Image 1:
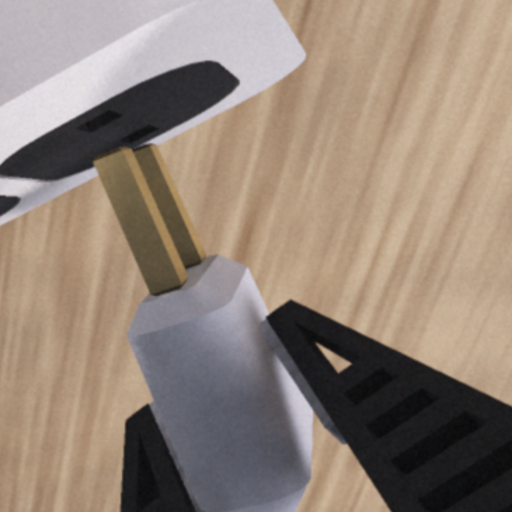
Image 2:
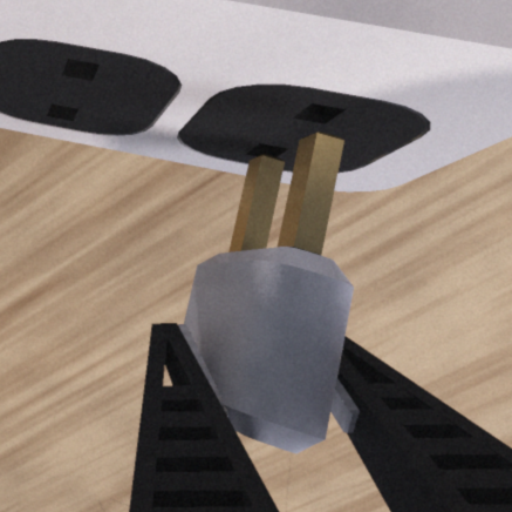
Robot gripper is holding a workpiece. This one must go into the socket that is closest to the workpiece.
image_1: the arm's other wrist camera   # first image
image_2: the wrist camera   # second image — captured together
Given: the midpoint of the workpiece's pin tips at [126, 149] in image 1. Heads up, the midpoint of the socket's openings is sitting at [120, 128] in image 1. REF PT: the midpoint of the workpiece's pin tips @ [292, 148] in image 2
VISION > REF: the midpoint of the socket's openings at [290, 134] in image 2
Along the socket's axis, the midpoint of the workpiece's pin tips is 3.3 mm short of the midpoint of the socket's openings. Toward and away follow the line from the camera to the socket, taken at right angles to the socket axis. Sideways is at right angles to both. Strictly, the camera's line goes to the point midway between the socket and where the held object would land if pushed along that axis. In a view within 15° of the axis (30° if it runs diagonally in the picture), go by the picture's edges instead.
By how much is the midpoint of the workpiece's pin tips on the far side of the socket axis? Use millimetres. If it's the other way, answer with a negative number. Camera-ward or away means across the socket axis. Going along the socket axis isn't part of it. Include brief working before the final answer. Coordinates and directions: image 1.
Image 1: tip at [126, 149], socket at [120, 128]
Image 2: tip at [292, 148], socket at [290, 134]
Let g be the gap along the axis, d the offset away from image 1's camera, and s the offset to the right in image 1
s ≈ -0.7 mm
In image 1 it looks 2.8 mm out along the axis: 0.98 g + 0.19 d = 2.8
In image 2 it looks 0.4 mm across the axis (right is positive): -0.51 d + 0.86 s = 0.4
Solving: g = 3.2 mm, d = -2.0 mm
Final answer: -2.0

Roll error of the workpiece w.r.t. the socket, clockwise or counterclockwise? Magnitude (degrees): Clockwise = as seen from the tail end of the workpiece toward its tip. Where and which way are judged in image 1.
clockwise, 1 degree

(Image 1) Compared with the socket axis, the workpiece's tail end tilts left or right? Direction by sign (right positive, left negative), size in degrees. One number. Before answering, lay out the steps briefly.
Tip at [126, 149]
30 mm back along its center line: [219, 360]
If it were straight, that would be at [238, 357]
The difference has a component of 18.4 px left
At about 7.92 px/mm, that's 18.4 / 7.92 = 2.3 mm
Its tail end leans asin(2.3 / 30) = 4° that way, so its tip points right
Final answer: -4

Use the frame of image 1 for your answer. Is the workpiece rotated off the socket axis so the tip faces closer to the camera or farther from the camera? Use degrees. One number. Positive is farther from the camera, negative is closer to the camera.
-7

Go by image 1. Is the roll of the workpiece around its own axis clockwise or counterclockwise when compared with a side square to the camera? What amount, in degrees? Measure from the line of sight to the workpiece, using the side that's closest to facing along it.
counterclockwise, 10 degrees
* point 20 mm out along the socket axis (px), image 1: [191, 259]
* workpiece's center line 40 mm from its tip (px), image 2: [240, 391]
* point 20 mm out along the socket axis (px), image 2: [283, 250]
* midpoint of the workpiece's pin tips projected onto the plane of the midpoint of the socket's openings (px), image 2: [293, 130]
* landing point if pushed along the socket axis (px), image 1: [115, 128]

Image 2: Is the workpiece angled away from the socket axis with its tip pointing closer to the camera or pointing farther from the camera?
closer

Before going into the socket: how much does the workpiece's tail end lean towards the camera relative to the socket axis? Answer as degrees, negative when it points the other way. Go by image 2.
-4
